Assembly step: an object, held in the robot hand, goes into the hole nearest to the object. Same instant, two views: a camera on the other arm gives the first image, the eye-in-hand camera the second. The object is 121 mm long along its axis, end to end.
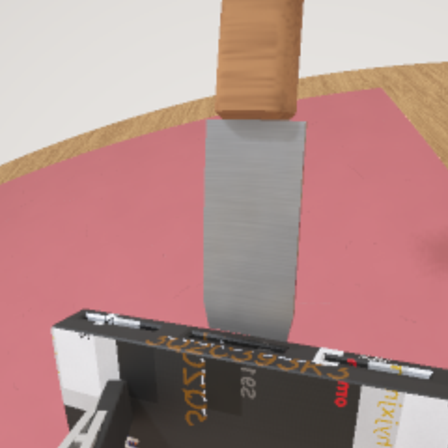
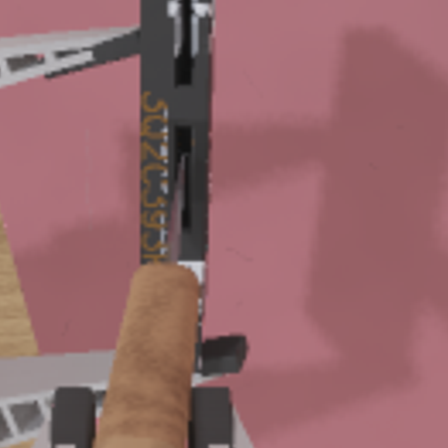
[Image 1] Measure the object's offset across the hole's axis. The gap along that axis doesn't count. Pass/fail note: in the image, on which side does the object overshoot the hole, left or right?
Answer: Right

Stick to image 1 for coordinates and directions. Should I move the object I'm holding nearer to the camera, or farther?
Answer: I should move it farther.

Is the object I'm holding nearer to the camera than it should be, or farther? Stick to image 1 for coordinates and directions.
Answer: It's nearer than it should be.

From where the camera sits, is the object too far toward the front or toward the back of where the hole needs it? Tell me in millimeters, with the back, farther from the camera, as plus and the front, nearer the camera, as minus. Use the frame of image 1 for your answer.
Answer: -1.5 mm
